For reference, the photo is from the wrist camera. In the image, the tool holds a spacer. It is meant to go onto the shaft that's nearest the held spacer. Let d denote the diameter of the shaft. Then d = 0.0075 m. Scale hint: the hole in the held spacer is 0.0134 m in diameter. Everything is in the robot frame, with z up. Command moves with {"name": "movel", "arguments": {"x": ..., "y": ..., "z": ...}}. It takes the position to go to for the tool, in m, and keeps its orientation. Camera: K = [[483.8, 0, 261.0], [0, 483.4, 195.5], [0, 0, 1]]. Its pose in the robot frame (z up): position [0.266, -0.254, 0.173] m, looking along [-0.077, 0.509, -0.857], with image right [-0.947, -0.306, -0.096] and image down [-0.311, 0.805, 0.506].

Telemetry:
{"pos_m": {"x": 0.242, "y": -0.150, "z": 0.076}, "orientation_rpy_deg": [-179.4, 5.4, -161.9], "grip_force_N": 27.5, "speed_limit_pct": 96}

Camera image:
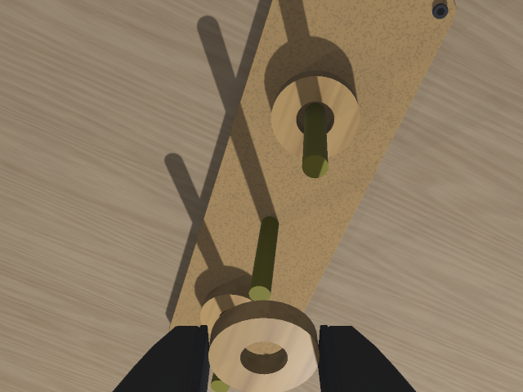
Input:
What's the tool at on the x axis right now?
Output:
0.242
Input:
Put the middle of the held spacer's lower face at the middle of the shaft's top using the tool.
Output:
{"name": "movel", "arguments": {"x": 0.244, "y": -0.144, "z": 0.052}}
